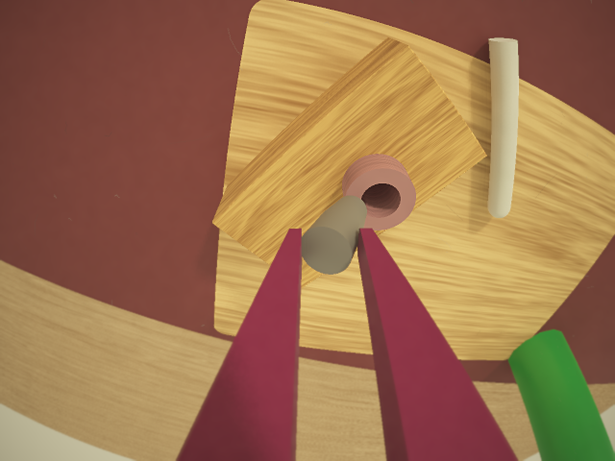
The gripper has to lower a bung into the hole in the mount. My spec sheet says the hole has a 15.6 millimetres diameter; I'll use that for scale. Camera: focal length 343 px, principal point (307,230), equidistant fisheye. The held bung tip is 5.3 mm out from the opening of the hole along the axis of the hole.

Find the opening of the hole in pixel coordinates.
(380,201)

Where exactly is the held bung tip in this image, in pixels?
(351,210)

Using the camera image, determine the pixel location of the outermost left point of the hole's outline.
(361,205)

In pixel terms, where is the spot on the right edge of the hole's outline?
(400,196)

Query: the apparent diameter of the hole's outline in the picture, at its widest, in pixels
40 px

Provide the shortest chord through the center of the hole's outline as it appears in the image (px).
34 px

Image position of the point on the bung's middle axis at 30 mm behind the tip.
(325,250)

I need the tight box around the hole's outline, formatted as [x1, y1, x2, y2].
[360, 183, 400, 217]

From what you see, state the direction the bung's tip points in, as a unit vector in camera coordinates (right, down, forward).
[0.36, -0.44, 0.82]

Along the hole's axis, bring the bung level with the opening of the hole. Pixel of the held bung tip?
(350,202)

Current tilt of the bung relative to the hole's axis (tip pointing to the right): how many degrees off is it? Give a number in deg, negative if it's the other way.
17

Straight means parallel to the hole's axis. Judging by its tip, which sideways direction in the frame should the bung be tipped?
Left

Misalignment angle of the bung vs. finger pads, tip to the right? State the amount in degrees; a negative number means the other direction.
20

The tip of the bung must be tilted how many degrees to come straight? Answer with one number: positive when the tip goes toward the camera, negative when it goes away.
+14°

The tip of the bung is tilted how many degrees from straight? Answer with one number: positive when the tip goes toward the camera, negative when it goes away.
-14°
